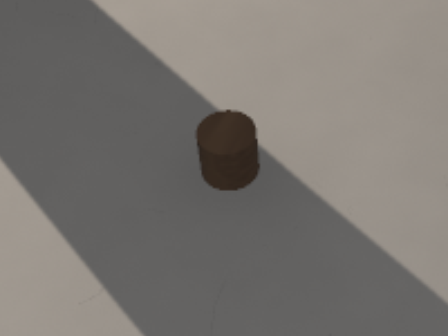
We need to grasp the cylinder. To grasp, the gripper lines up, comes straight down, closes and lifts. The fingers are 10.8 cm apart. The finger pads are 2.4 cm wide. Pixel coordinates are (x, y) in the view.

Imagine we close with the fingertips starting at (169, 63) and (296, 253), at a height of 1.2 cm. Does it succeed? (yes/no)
yes
